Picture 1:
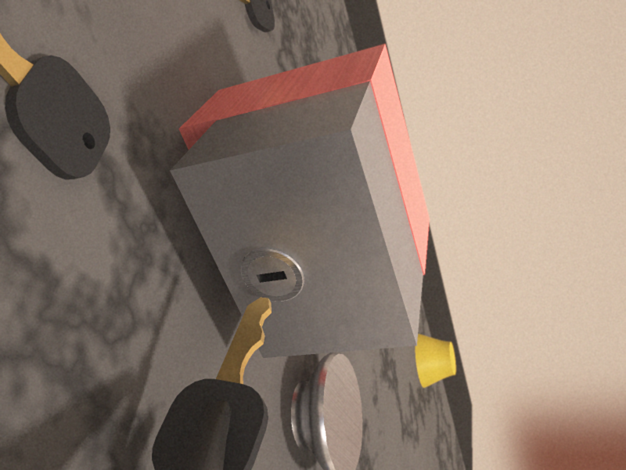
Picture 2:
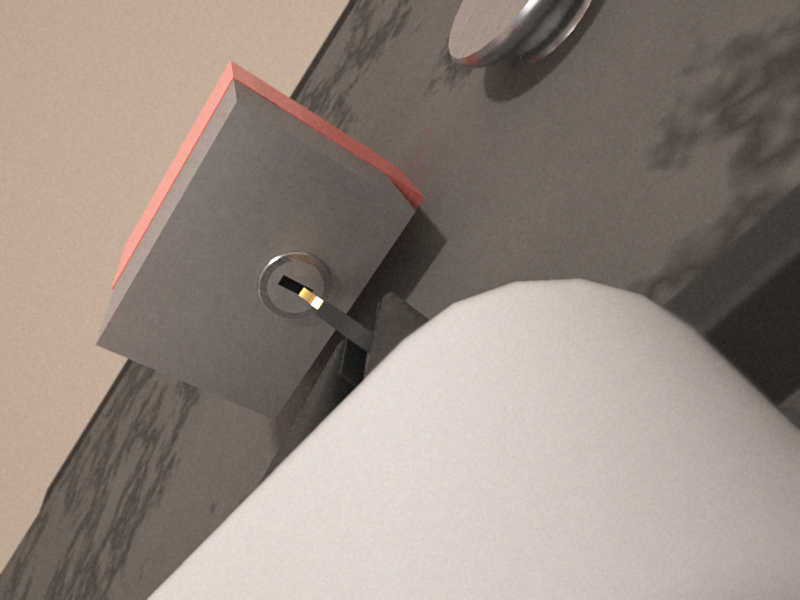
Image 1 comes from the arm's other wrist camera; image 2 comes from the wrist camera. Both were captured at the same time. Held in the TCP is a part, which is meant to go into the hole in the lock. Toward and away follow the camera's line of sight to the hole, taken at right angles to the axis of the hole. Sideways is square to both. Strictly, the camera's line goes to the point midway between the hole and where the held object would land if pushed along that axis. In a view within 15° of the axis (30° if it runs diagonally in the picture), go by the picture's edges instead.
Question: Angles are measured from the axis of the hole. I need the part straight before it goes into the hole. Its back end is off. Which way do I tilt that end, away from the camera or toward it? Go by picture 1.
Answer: Toward the camera.

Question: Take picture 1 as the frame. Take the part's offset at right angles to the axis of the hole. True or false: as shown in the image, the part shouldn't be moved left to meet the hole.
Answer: False

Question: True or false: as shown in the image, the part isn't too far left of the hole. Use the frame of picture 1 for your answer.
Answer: True

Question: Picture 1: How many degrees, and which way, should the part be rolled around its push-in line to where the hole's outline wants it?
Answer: 7.3° counterclockwise.

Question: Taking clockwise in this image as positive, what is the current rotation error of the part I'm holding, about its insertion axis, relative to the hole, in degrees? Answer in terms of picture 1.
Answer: +7.3°

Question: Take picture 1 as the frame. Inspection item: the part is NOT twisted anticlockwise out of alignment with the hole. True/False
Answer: True

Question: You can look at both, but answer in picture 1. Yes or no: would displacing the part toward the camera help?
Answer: Yes

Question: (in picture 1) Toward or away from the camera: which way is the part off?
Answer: Away from the camera

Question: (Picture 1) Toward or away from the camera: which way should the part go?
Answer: Toward the camera
